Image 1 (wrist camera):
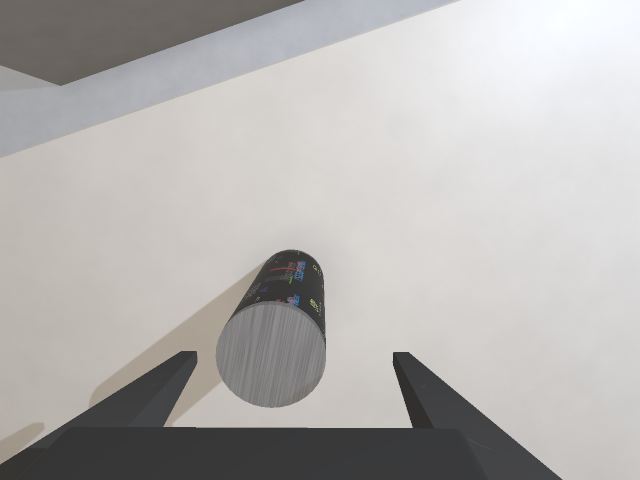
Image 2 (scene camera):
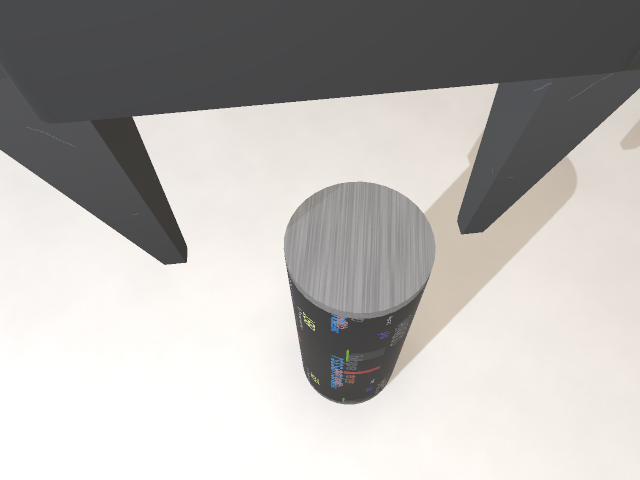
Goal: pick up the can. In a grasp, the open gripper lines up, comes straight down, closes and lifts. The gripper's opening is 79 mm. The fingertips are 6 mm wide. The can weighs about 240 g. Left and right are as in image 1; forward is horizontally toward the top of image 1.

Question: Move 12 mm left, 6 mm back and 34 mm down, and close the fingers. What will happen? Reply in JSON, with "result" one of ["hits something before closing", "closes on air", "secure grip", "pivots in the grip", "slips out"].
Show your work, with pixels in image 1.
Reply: Open fingertips: (196, 334) and (356, 335)
Their height above the table: 126 mm
Way in: clear.
The fingers overlap it by 8 mm from their tips.
Width at the pads: 51 mm
Once gripped, the pads press on it about 10° from head-on.
Weight: about 240 g
Center of mass: (284, 308), 8 mm horizontally from the middle of where it's gripped
The pads can hold that.
Answer: {"result": "secure grip"}

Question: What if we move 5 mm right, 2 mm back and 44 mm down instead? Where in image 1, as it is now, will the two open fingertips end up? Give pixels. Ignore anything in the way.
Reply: (233, 319) and (385, 320)

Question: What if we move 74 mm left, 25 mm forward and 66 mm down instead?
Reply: (100, 261) and (240, 261)

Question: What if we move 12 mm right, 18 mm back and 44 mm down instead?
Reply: (247, 349) and (398, 350)

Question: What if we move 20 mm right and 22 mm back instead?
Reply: (248, 406) and (439, 407)
